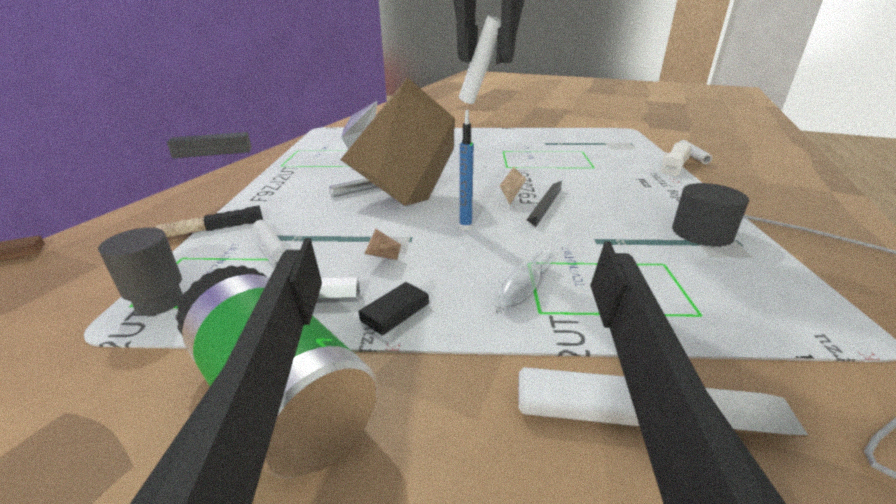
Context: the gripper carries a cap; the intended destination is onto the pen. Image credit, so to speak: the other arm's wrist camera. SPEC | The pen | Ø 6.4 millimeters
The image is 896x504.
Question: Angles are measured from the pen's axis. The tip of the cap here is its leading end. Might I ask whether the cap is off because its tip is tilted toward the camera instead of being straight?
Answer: No
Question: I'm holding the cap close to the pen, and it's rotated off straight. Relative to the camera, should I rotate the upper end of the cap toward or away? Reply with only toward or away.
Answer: away
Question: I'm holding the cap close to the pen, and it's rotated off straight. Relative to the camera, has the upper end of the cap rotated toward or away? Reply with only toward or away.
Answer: toward
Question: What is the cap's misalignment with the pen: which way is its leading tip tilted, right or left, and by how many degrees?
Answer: Left, 20 degrees
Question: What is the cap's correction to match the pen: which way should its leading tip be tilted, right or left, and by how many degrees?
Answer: Right, 20 degrees
